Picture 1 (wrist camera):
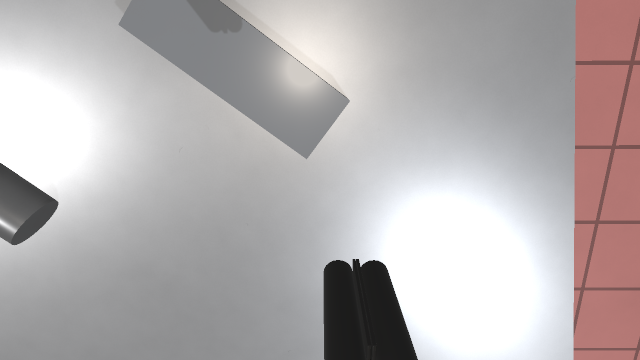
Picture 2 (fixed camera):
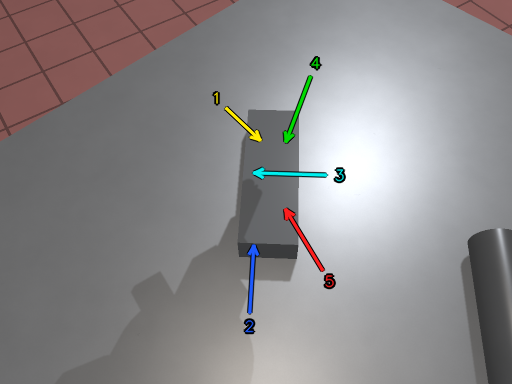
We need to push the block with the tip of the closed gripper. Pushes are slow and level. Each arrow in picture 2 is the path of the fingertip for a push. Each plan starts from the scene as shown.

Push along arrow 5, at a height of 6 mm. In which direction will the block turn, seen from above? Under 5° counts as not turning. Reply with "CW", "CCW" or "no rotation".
CW

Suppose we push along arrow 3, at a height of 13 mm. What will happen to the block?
It slides, and turns counterclockwise by about 30° (seen from above).
